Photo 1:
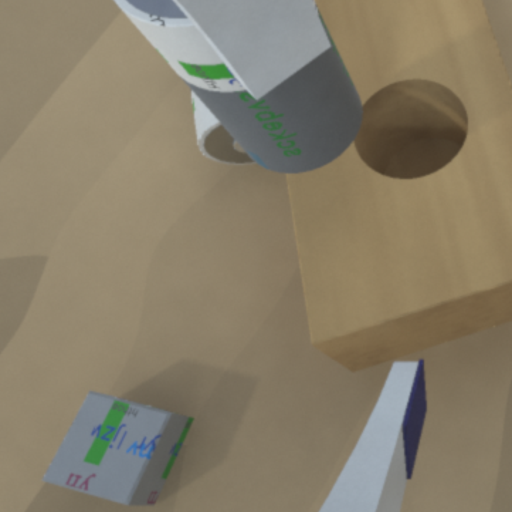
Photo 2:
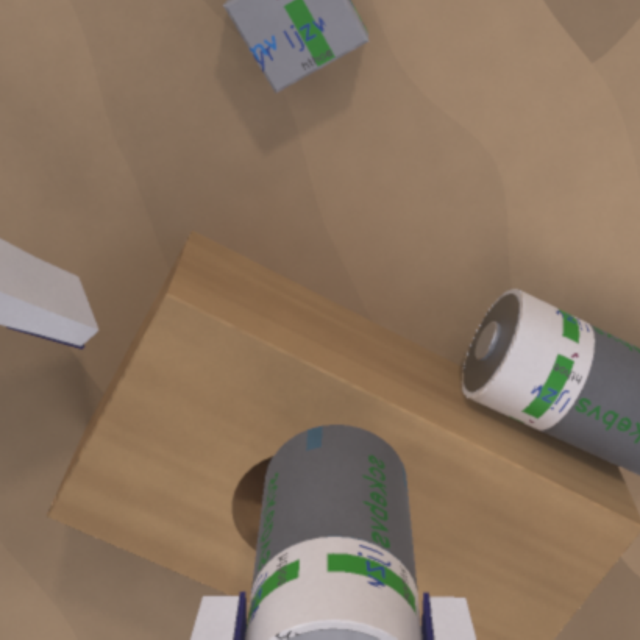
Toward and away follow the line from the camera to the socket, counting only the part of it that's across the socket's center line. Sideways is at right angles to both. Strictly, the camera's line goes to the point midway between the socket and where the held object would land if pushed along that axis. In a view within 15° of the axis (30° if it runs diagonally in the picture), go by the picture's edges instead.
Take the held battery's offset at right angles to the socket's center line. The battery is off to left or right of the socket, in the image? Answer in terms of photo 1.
Left
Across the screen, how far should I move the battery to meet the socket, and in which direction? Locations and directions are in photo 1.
21.0 mm to the right
